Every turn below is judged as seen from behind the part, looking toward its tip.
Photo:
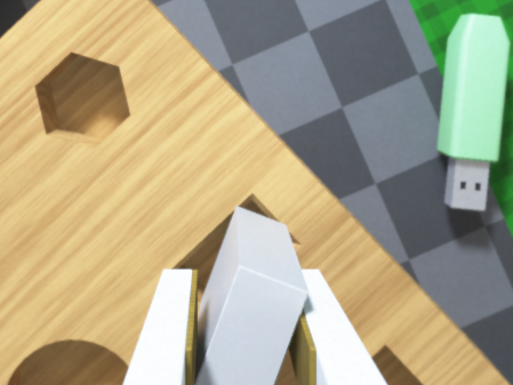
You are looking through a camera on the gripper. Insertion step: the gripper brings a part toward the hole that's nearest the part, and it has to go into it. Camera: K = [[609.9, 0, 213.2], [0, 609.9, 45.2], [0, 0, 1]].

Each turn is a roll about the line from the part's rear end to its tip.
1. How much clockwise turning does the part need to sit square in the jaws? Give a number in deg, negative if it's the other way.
-21
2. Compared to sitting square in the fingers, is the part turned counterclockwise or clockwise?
Clockwise
